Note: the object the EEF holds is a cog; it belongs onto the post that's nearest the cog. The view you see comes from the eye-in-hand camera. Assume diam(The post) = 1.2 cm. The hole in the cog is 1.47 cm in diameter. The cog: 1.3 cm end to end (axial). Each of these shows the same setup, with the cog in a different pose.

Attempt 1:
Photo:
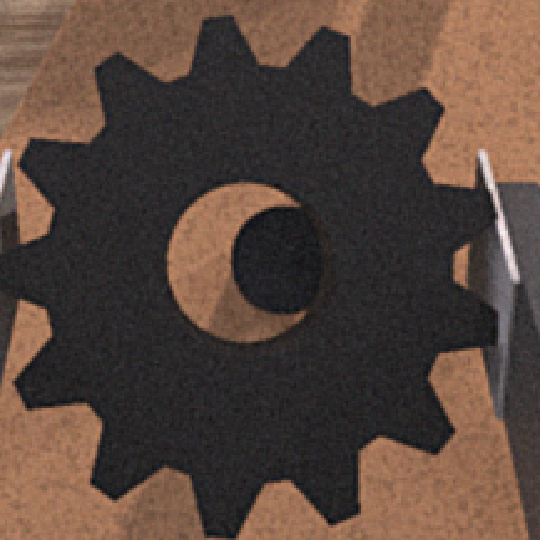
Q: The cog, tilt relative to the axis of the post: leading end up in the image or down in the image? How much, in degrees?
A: 4.6° up
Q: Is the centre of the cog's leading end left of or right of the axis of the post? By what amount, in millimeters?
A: 4.4 mm left
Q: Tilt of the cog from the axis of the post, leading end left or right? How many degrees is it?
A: 1.5° left
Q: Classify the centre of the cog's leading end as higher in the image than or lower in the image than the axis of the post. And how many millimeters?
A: 1.0 mm lower
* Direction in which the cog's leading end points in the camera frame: [-0.03, 0.16, 0.99]

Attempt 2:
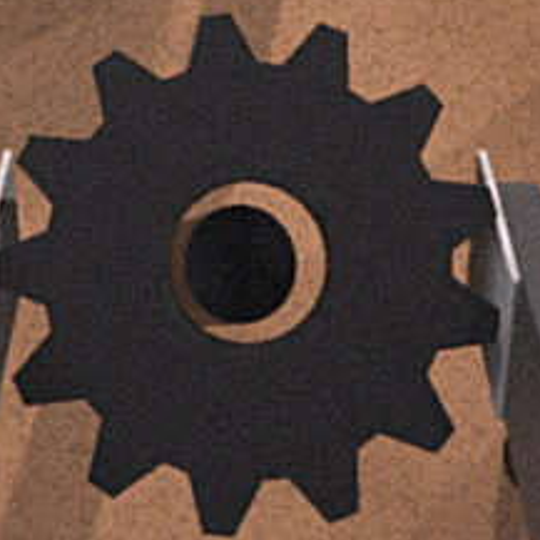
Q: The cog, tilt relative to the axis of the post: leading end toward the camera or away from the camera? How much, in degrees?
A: 16.9° away
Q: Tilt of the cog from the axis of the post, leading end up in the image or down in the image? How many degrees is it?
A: 1.5° up
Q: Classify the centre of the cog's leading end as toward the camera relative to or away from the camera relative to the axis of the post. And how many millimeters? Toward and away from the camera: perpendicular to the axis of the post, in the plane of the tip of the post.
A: 2.2 mm toward
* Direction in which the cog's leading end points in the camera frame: [0.00, 0.18, 0.98]

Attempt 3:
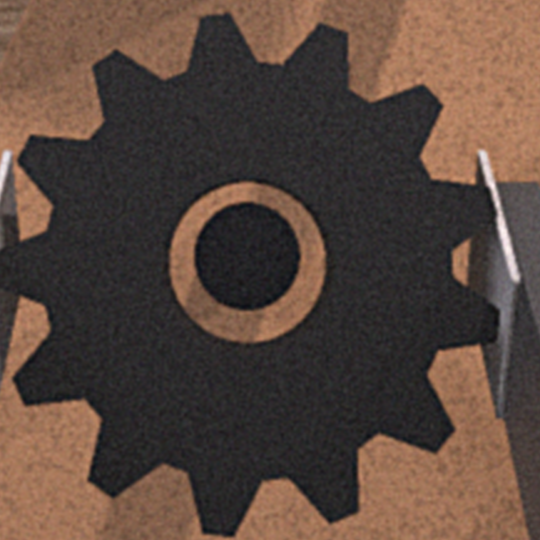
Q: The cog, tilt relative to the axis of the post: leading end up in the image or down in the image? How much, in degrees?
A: 0.0°
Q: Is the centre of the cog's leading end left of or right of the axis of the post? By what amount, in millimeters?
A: 0.0 mm
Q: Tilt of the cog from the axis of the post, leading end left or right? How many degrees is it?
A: 0.0°
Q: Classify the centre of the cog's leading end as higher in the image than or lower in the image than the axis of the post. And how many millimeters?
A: 0.0 mm
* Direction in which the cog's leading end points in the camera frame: [0.00, 0.18, 0.98]

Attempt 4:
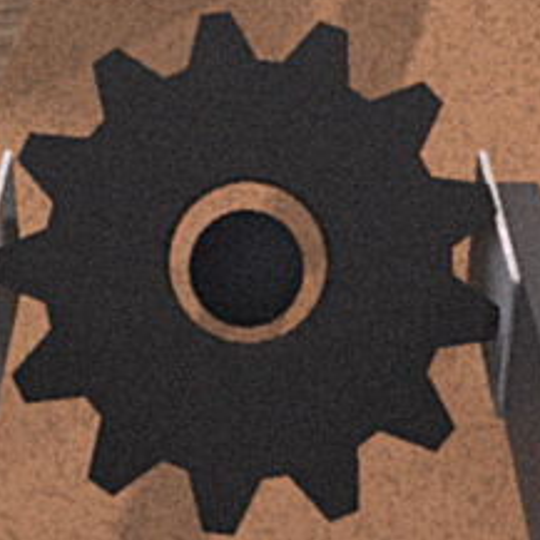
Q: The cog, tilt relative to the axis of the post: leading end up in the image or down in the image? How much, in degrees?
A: 0.1° down
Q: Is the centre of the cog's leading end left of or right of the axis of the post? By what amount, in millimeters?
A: 0.6 mm right
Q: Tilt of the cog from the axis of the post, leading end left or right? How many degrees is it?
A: 2.1° left
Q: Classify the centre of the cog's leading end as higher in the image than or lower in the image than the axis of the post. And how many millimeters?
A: 0.8 mm higher
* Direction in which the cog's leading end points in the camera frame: [0.00, 0.20, 0.98]

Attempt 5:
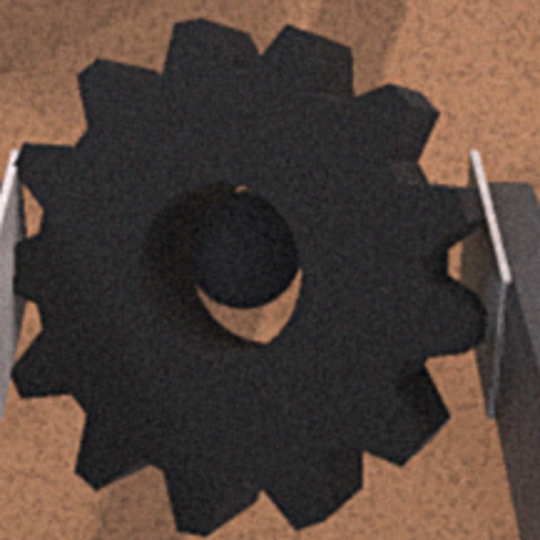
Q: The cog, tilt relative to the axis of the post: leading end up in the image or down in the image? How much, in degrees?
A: 1.5° up
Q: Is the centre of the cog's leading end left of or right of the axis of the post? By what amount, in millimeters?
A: 2.1 mm right
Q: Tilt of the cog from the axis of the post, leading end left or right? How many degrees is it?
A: 18.6° right
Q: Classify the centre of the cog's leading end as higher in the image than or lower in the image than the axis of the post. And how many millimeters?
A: 1.0 mm lower
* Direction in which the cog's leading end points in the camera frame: [0.32, 0.15, 0.94]

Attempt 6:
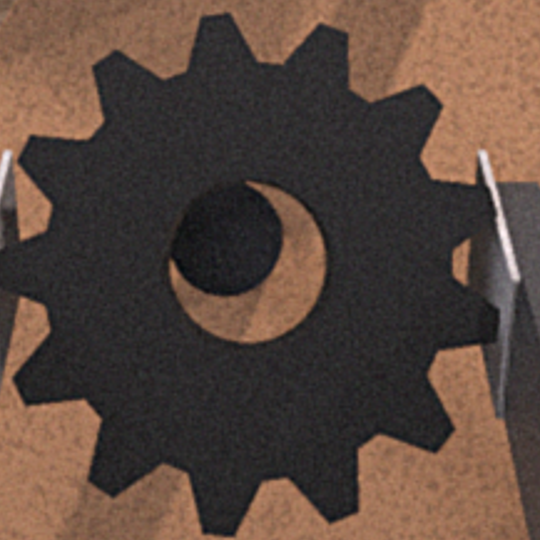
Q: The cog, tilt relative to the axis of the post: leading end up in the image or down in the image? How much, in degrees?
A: 0.1° up
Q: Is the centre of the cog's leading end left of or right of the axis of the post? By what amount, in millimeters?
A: 2.7 mm right
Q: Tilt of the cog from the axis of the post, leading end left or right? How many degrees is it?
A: 1.8° left
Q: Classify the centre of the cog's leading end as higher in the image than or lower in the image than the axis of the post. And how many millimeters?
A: 2.1 mm lower
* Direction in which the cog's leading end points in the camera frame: [0.00, 0.18, 0.98]
